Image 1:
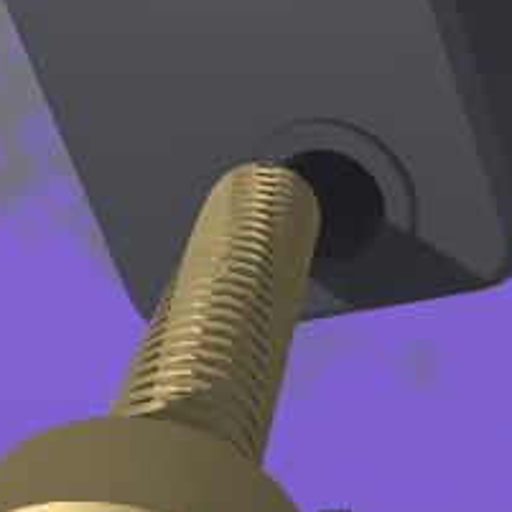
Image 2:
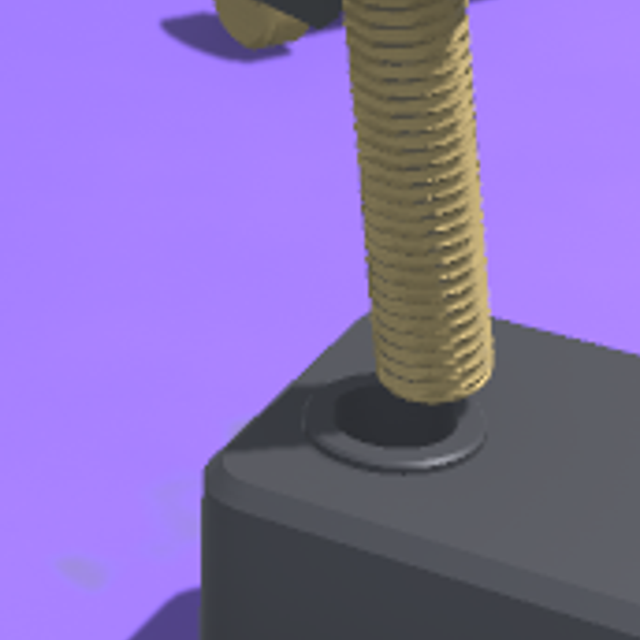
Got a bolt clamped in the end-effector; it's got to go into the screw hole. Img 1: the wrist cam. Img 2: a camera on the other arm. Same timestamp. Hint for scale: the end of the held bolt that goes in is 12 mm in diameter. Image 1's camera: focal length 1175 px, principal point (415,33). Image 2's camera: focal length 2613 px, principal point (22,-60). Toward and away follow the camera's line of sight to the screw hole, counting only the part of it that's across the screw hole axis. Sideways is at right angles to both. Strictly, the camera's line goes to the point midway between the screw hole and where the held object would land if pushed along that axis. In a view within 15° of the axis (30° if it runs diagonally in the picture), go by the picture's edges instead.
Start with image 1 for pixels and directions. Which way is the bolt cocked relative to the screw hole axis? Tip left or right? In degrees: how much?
8° left
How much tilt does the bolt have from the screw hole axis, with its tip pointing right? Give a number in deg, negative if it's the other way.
-8
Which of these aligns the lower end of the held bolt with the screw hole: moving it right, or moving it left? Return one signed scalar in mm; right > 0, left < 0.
+4.8
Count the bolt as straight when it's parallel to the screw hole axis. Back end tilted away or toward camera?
toward
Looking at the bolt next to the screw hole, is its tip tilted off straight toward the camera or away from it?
Its tip is tilted off away from the camera.
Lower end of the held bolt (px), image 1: (264,212)
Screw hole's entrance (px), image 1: (326,205)
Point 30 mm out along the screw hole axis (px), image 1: (218,372)
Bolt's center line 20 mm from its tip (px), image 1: (227,316)
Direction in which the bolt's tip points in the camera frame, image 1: [0.04, -0.30, 0.95]
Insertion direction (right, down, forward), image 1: [0.22, -0.31, 0.93]
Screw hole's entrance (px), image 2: (394,415)
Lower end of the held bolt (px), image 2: (434,369)
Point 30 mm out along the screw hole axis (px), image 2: (406,141)
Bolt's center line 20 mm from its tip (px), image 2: (421,204)
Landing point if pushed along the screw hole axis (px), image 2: (433,398)
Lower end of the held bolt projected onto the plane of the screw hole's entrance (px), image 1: (274,198)
